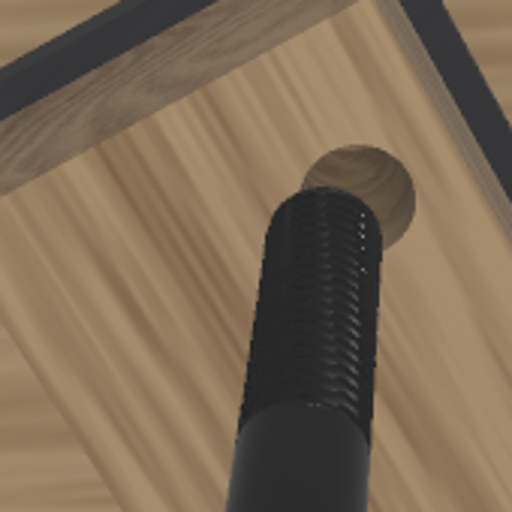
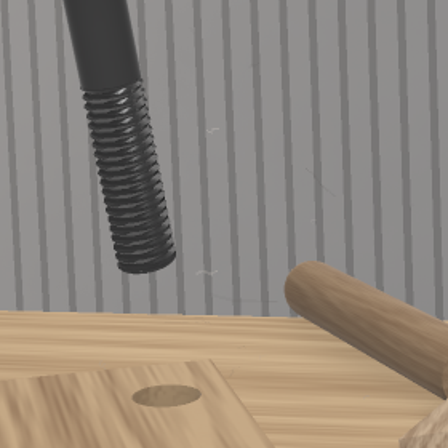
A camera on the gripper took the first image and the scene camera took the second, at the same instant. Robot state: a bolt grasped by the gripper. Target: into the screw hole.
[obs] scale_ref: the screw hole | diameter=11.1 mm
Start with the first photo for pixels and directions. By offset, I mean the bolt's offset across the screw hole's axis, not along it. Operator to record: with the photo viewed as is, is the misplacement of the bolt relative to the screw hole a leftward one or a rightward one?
Leftward

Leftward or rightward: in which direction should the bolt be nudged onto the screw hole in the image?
Rightward

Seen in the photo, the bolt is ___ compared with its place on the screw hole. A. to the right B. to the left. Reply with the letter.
B

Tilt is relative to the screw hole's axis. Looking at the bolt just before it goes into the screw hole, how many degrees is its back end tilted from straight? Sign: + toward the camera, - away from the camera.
-12°

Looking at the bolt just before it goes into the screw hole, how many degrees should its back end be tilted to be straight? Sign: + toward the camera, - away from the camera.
+12°

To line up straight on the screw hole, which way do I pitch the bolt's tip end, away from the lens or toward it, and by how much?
Away from the lens, 12°

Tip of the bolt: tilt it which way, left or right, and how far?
5° to the left

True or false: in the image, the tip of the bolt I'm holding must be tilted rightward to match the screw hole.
False

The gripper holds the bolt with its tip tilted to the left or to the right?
The tip is tilted to the right.

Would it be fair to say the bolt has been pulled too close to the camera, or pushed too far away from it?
pulled

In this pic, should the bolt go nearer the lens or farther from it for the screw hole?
Farther

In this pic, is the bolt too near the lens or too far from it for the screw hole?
Too near
